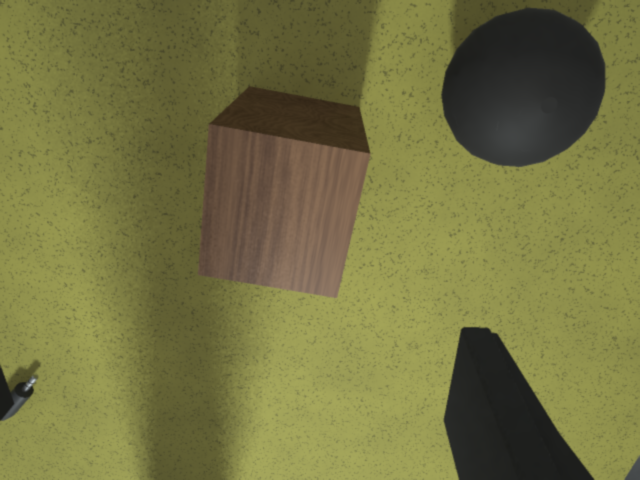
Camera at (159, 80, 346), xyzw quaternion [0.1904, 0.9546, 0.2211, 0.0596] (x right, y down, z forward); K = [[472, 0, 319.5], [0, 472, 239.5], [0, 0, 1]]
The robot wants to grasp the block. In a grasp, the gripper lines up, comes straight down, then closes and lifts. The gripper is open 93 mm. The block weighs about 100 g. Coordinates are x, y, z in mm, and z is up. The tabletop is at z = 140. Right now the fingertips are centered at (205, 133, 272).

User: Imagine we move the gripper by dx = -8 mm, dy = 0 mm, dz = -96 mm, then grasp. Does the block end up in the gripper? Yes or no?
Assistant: Yes
